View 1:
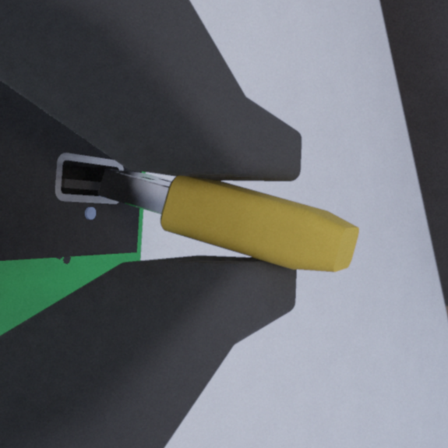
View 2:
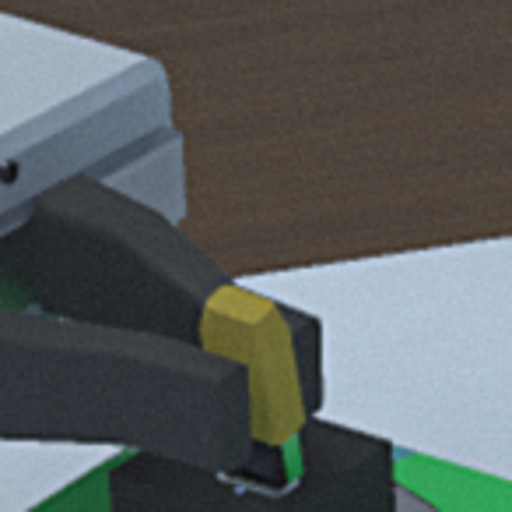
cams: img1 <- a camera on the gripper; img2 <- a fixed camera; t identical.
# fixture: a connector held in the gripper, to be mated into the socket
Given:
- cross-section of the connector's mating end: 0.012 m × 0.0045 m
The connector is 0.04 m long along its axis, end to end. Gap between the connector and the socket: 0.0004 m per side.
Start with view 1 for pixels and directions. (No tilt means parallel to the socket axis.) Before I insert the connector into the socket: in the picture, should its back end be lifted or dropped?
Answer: Lifted
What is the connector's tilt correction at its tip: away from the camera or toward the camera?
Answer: The tip needs 4° away from the camera.
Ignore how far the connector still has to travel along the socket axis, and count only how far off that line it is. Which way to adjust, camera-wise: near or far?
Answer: Near.
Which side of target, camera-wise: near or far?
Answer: Far.
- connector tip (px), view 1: x=122, y=183
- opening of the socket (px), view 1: x=91, y=179
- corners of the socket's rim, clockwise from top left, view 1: x=62, y=159, x=119, y=167, x=117, y=197, x=60, y=193
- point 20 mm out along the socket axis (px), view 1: x=201, y=180
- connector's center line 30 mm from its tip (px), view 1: x=289, y=232
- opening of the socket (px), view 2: x=258, y=478
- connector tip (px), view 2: x=270, y=469
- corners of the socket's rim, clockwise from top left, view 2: x=221, y=476, x=239, y=464, x=294, y=481, x=277, y=493
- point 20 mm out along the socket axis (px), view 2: x=251, y=381
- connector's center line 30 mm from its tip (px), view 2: x=247, y=345
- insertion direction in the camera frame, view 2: [0.00, 0.86, 0.50]
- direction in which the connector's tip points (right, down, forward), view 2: [0.05, 0.71, 0.70]
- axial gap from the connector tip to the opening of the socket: 3.2 mm
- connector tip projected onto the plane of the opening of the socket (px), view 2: x=271, y=484
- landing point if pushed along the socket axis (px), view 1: x=106, y=183
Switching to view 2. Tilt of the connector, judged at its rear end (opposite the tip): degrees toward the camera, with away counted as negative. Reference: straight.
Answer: 14°
